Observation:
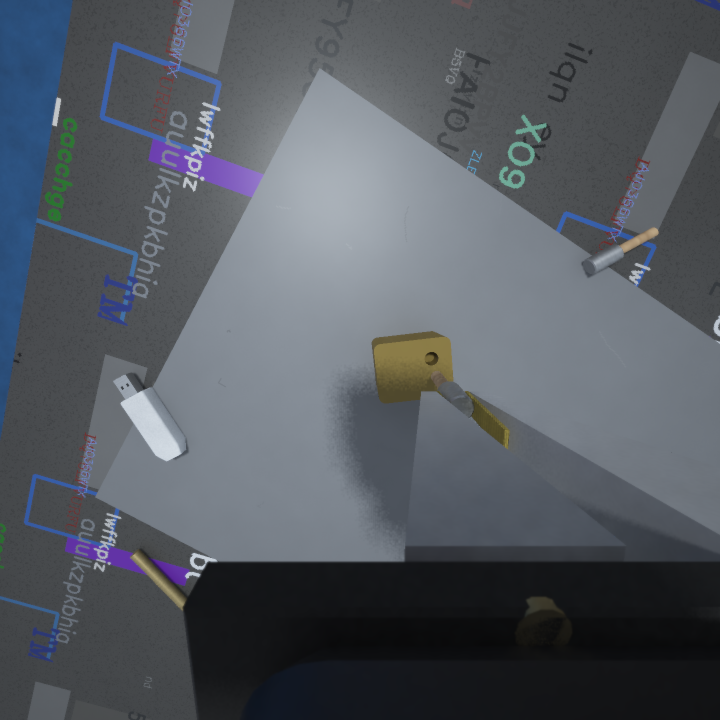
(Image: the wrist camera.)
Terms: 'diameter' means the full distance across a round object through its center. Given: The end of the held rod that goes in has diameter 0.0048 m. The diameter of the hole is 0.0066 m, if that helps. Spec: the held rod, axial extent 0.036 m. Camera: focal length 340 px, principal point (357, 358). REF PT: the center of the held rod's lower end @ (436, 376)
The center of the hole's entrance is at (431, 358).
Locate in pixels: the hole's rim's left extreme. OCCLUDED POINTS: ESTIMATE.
(424, 358)
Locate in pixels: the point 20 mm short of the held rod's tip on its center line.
(448, 392)
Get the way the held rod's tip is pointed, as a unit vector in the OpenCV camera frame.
[0.01, -0.24, 0.97]
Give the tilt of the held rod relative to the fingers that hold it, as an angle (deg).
2
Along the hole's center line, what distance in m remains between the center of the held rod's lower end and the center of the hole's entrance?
0.0198 m
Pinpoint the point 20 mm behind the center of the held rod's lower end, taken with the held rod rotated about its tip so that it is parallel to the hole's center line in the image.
(449, 388)
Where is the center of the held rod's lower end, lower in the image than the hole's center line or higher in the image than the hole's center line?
lower
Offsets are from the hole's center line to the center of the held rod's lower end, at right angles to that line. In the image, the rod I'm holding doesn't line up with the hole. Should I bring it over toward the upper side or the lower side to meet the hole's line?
upper
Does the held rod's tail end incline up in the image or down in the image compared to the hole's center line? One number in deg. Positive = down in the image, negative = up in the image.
4
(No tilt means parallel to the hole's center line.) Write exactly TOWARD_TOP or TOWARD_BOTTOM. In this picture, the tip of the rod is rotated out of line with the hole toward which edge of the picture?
TOWARD_TOP
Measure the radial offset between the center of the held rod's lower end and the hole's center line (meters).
0.0044
